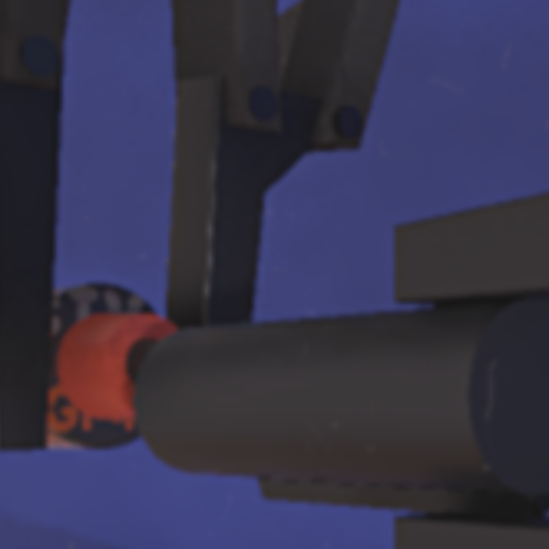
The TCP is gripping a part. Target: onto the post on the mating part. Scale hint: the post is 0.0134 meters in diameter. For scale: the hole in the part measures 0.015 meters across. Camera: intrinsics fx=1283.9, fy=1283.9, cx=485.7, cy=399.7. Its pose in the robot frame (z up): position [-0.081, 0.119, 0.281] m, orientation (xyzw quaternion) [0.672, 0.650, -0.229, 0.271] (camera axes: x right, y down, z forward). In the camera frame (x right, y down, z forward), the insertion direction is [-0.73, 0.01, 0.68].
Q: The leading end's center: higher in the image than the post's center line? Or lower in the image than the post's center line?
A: Lower
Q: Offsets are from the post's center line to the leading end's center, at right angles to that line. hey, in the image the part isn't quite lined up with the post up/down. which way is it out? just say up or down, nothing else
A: down
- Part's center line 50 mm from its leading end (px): x=512, y=396
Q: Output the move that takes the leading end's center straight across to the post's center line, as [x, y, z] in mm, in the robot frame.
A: [-4.5, 0.0, -1.2]
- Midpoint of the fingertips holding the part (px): x=430, y=409
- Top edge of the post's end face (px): x=179, y=345
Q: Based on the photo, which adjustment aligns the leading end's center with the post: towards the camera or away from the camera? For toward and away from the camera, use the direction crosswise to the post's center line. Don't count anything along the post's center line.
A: Away
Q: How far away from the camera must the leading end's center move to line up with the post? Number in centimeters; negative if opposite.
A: +0.11
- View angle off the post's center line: 33.9°
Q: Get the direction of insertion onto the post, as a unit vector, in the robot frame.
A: [0.00, -1.00, -0.02]
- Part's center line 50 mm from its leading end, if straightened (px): x=525, y=397
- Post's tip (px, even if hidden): x=179, y=362
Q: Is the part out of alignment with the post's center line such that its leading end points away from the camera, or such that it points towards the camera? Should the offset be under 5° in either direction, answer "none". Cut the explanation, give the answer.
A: none
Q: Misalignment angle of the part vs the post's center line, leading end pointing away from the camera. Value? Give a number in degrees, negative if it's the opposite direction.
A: +2.1
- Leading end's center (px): x=197, y=400
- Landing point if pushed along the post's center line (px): x=172, y=401
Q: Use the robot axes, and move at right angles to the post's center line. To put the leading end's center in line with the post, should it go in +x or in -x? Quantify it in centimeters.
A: -x, 0.45 cm
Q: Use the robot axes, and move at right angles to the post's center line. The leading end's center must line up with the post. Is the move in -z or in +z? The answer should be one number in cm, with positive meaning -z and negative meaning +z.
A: +0.12
